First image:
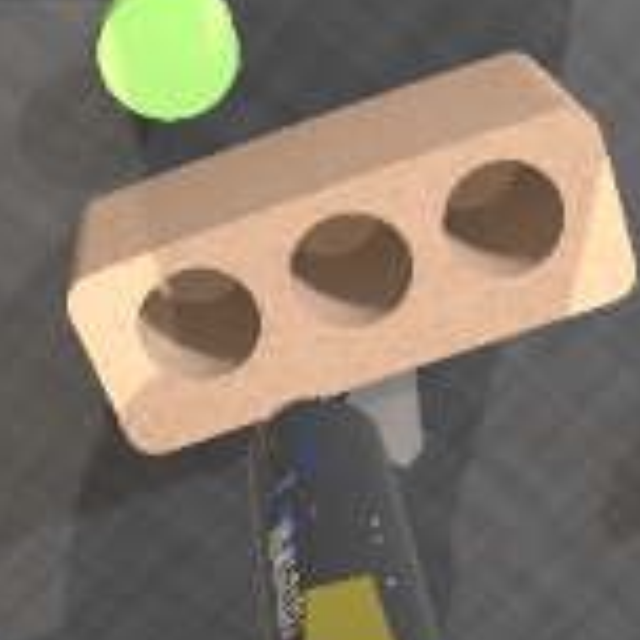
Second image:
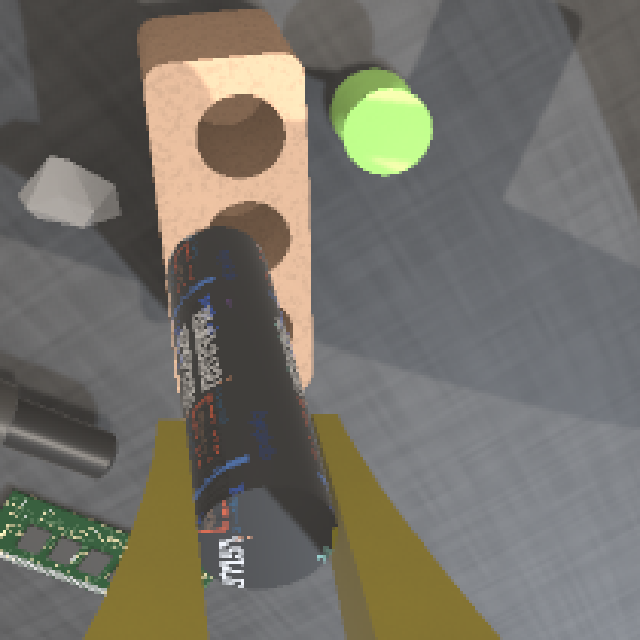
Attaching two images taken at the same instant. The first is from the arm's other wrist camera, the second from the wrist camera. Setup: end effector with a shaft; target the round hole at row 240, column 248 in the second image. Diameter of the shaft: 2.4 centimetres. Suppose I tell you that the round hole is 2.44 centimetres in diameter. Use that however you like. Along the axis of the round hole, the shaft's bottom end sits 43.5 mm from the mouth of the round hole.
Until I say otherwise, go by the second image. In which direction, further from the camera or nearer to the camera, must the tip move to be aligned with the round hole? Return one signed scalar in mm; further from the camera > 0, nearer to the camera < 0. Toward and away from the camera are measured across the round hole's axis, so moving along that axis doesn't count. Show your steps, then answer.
The second image: tip at [216, 271], round hole at [248, 240]
The first image: tip at [316, 459], round hole at [351, 271]
Let g be the gap along the axis, d the offset away from the second image's camera, and s the offset to the right in the second image
s ≈ -9.7 mm
In the second image it looks 5.1 mm out along the axis: 0.48 g + 0.88 d + 0.03 s = 5.1
In the first image it looks -15.7 mm across the axis (right is positive): 0.99 d - 0.17 s = -15.7
Solving: g = 43.4 mm, d = -17.5 mm
So: 17.5
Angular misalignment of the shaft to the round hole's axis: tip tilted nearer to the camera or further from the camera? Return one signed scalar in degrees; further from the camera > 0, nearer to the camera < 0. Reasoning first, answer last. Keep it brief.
If it were straight, the shaft would be seen about 30° from end-on
It's seen about 30° from end-on
Its back end leans 30 - 30 = 0°
So: 0
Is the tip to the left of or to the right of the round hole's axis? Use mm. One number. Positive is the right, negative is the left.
-9.7
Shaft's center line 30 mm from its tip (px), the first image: [335, 555]
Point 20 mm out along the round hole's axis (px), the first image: [365, 312]
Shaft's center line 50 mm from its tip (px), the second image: [241, 397]
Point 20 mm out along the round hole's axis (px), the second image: [257, 275]
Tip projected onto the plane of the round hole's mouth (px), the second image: [200, 193]
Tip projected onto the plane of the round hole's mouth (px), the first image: [294, 351]
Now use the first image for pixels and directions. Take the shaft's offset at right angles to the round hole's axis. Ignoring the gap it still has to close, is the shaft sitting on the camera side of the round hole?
No
